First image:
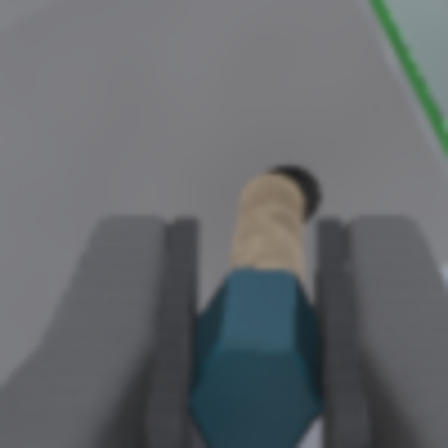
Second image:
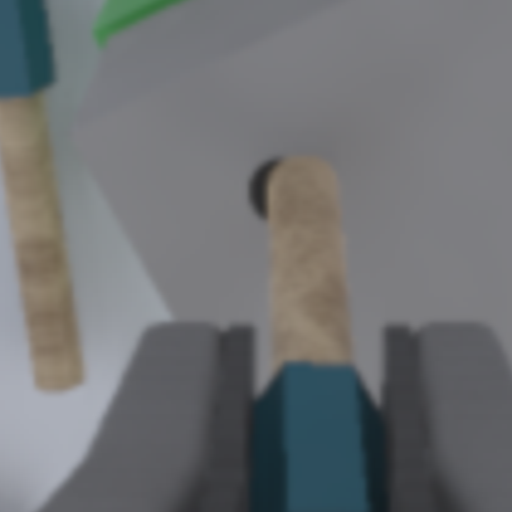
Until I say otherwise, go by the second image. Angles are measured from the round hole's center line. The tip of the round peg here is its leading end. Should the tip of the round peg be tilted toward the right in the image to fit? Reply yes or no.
yes
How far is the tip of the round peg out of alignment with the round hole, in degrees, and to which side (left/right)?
2 degrees, left
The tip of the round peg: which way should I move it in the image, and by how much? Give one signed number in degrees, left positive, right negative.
-2°
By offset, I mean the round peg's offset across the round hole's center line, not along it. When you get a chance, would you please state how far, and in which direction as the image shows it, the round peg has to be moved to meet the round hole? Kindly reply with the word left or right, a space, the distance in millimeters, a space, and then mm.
left 1.8 mm
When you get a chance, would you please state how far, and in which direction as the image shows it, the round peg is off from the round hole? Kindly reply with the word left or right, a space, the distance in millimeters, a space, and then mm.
right 1.8 mm
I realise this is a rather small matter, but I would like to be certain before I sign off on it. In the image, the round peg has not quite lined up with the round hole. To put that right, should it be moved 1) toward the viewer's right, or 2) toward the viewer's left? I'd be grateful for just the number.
2
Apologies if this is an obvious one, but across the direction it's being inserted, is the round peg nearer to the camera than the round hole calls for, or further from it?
nearer
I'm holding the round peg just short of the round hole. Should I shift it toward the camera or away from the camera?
I should shift it away from the camera.
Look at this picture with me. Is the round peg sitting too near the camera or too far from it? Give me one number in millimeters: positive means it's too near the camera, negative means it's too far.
+0.8 mm
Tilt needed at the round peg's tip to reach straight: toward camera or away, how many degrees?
Away, 5°
